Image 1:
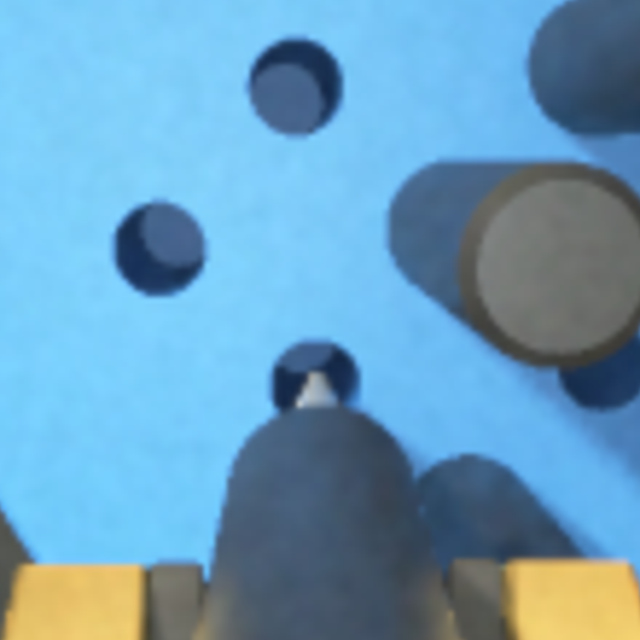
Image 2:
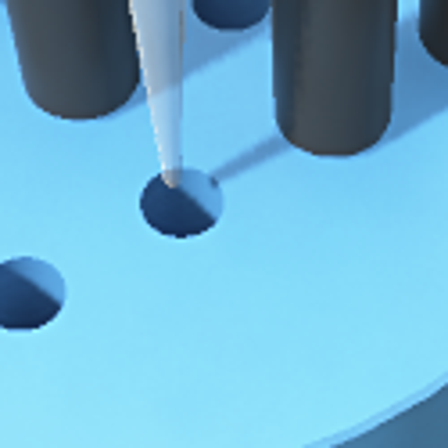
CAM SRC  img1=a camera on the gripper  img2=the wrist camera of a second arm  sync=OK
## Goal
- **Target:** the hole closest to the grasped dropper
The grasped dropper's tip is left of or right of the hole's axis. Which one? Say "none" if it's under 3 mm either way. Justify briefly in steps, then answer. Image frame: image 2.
Tip at (172, 181), hole at (182, 202)
Gap along the axis ≈ 2.9 mm
Pushed straight in, it lands at (174, 200)
Its miss has a component of 7.2 px left
Scale that way ≈ 10.92 px/mm
Offset = 7.2 / 10.92 = 0.7 mm
Answer: none
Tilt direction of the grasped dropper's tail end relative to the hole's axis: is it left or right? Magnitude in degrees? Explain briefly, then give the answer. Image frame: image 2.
Tip at (172, 181)
20 mm back along its center line: (160, 42)
If it were straight, that would be at (155, 35)
The difference has a component of 4.2 px right
At about 12.43 px/mm, that's 4.2 / 12.43 = 0.3 mm
Its tail end leans asin(0.3 / 20) = 1° that way, so its tip points left
Answer: 1° right
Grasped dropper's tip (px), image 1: (317, 381)
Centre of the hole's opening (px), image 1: (315, 385)
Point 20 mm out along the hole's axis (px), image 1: (324, 415)
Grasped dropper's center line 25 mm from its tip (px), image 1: (318, 429)
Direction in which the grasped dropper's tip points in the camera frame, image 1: [0.02, -0.26, 0.96]
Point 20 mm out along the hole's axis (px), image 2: (166, 61)
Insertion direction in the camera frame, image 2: [-0.05, 0.45, 0.89]
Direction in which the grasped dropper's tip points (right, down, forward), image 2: [-0.07, 0.42, 0.90]
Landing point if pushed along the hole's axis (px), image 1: (315, 377)
